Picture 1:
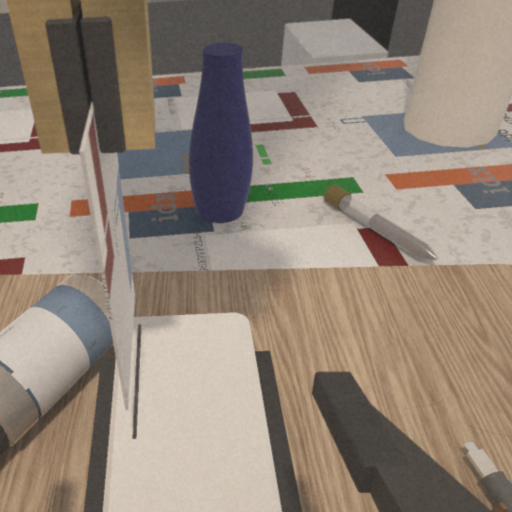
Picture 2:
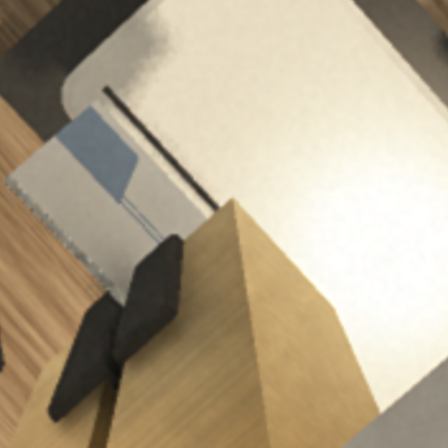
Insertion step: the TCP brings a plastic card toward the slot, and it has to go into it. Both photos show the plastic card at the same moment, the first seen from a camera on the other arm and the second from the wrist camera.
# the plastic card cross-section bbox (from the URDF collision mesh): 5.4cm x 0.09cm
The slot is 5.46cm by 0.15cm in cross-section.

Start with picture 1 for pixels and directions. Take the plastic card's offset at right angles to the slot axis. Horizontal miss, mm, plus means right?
-0.8 mm
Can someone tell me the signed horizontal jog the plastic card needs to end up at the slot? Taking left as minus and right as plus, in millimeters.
+0.8 mm
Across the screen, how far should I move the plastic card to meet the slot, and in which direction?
0.8 mm to the right
